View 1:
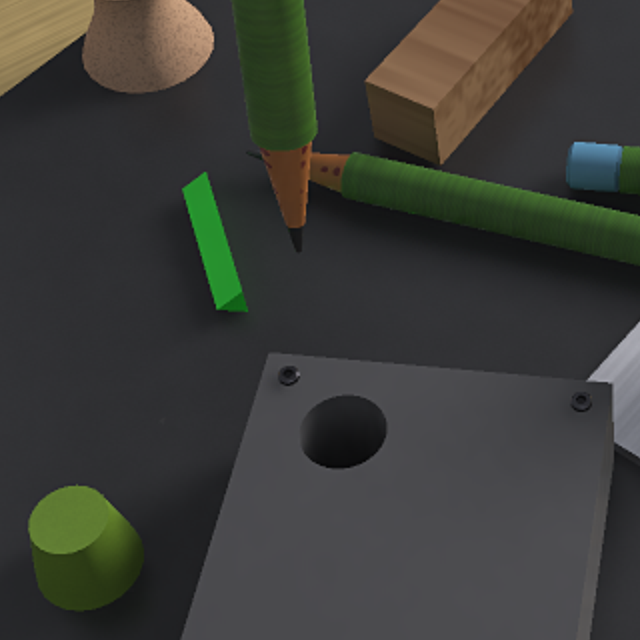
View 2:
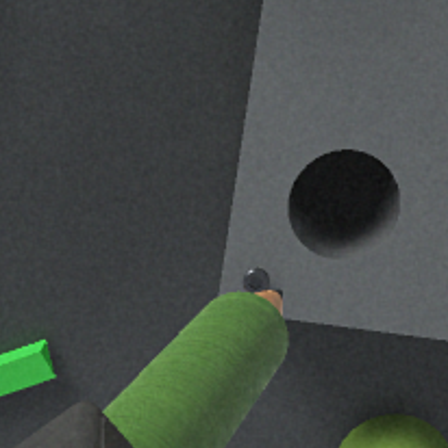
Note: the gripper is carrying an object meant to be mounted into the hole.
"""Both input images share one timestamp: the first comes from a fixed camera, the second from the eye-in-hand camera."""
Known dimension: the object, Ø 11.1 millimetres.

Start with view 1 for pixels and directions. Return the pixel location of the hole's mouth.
(343, 431)
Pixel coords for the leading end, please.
(298, 250)
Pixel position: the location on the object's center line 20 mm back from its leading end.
(287, 162)
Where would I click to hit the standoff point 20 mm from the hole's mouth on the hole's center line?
(328, 370)
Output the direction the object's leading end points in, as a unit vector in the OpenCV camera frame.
[-0.03, 0.76, 0.65]
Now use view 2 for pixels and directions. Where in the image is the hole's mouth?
(343, 205)
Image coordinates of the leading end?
(278, 292)
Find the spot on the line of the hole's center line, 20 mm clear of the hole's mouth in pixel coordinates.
(348, 233)
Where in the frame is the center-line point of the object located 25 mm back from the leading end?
(243, 335)
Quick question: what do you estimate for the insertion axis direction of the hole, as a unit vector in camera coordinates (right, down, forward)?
[0.15, -0.39, 0.91]
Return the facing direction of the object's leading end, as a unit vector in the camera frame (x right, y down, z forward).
[0.30, -0.35, 0.89]
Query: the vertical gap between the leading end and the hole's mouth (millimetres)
43.0
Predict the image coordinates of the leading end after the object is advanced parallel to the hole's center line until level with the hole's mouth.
(279, 225)
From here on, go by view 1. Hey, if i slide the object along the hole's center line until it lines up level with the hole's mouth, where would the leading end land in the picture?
(332, 390)
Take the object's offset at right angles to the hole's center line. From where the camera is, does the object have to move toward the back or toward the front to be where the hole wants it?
front
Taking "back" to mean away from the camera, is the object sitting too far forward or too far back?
too far back
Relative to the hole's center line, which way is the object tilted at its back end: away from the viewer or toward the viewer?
Away
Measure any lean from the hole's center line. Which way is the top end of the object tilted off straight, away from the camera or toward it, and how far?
Away from the camera, 8 degrees
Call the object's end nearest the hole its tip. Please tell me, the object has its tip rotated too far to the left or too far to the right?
Too far to the left.
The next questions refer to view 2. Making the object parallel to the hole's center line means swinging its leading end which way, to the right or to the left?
Left
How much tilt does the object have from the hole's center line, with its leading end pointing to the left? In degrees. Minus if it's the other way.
-9
